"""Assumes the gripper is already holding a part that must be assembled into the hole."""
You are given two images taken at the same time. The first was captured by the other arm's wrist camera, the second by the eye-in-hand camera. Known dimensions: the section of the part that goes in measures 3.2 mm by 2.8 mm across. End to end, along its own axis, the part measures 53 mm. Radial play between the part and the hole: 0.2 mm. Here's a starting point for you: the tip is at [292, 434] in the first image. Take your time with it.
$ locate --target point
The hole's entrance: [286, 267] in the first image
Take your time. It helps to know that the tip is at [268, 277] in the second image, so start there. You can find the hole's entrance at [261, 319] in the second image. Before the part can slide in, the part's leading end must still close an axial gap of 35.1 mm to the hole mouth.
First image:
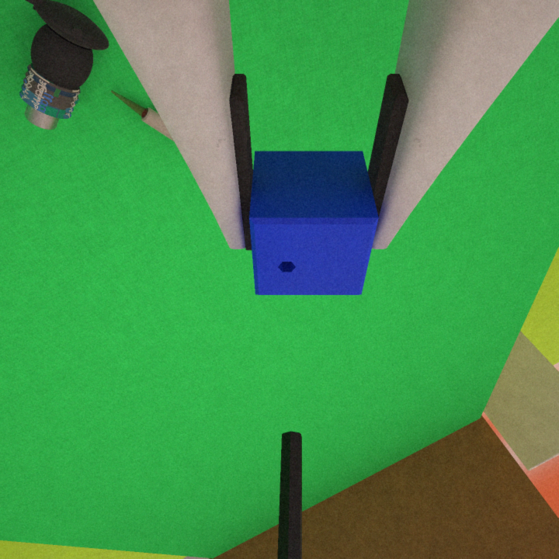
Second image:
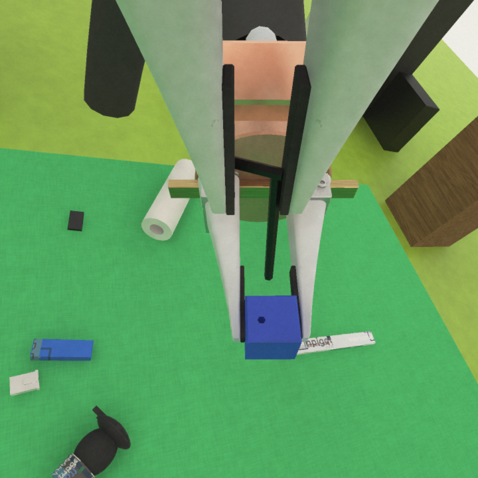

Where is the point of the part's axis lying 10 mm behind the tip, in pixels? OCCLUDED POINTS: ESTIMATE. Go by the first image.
[290, 511]
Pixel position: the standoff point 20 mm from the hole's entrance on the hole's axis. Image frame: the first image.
[287, 350]
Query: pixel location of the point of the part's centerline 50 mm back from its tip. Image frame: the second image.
[276, 176]
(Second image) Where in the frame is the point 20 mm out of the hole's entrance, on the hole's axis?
[264, 299]
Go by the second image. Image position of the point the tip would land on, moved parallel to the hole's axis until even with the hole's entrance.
[262, 317]
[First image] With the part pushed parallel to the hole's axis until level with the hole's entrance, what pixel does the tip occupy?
[289, 262]
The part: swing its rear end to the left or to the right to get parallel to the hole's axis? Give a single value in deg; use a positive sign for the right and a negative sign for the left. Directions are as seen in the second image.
+1.9
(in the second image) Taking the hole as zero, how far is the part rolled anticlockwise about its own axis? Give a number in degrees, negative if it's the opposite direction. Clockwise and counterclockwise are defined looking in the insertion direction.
-22.0
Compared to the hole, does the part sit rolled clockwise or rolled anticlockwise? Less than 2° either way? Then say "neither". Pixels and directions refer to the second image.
clockwise
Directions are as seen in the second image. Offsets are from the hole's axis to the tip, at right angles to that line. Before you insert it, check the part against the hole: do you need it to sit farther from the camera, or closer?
Closer
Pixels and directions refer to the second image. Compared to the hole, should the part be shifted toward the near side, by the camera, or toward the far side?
Toward the near side, 1.4 mm.
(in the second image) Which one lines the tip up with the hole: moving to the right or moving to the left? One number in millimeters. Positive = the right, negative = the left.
-0.3
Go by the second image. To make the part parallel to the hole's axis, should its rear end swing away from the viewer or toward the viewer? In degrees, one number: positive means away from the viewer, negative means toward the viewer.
+0.3
